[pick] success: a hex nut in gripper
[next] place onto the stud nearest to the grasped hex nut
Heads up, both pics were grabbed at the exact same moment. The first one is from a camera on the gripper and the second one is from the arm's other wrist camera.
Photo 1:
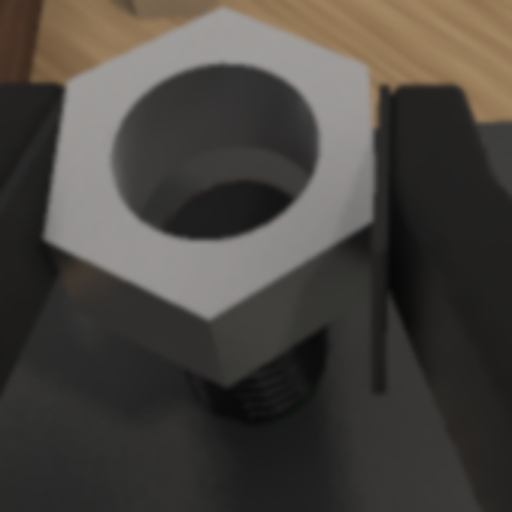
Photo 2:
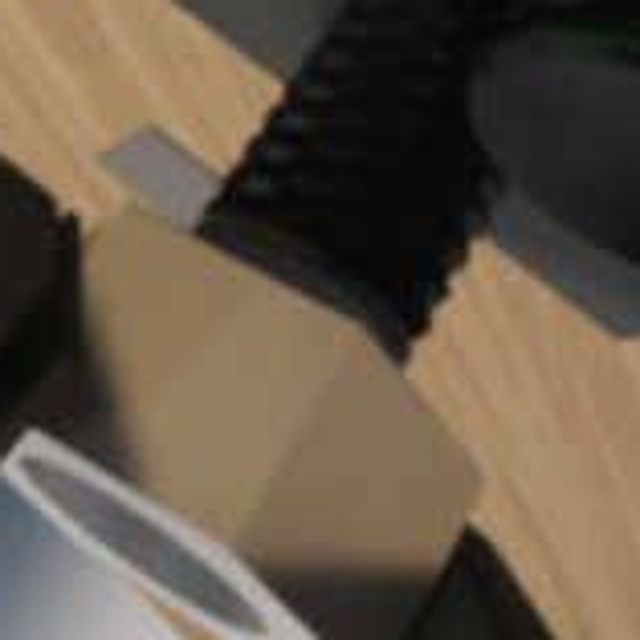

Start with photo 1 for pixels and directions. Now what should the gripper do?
It's lined up and straight, so push it straight on.
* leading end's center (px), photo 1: (232, 226)
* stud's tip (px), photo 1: (236, 248)
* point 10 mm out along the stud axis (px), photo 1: (224, 194)
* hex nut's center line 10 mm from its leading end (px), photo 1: (221, 169)
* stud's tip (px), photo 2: (292, 304)
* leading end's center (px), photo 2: (262, 351)
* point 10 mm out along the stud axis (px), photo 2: (207, 442)
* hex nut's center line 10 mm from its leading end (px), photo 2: (174, 492)
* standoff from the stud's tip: 0.35 cm
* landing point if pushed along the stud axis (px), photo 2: (290, 305)
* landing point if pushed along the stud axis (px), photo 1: (236, 244)
